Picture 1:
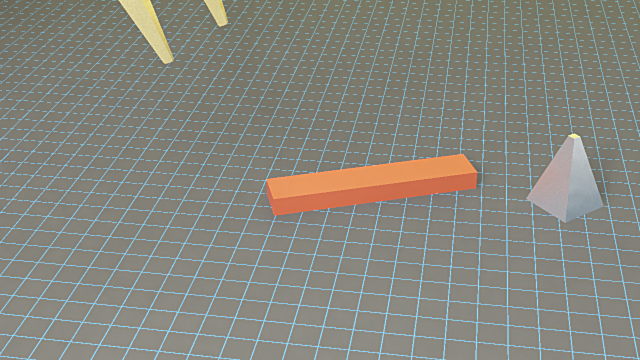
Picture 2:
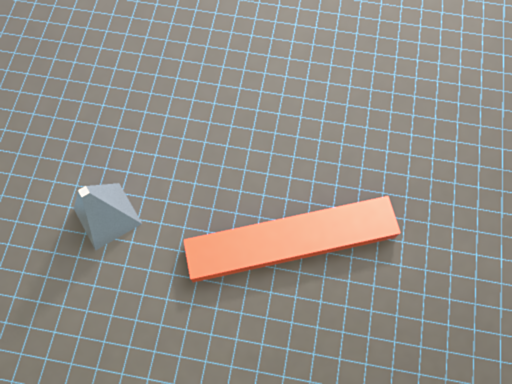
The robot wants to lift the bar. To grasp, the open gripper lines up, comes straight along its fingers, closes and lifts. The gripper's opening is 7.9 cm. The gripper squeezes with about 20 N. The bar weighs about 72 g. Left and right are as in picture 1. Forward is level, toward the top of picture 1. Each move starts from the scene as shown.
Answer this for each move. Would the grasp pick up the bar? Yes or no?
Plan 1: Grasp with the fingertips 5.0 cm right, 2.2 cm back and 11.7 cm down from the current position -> No
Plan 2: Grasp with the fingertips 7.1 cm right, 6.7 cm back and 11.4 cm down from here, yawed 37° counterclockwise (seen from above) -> No
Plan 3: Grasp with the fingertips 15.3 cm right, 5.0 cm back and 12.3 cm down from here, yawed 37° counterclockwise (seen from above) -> No
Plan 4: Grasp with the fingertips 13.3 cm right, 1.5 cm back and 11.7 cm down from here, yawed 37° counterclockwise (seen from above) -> Yes
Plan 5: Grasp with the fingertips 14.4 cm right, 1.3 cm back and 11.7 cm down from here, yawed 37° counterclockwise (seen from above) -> Yes
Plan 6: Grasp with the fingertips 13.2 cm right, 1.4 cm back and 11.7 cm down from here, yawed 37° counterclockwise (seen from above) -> Yes
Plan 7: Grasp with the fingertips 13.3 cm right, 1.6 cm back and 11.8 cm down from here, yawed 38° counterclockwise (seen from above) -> Yes
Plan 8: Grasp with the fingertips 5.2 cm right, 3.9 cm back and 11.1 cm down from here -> No
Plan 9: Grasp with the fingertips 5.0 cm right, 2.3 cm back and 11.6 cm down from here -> No
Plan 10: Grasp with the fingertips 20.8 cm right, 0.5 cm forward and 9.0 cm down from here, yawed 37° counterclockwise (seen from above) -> No
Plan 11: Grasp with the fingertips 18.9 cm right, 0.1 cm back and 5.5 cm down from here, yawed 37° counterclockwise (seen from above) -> No
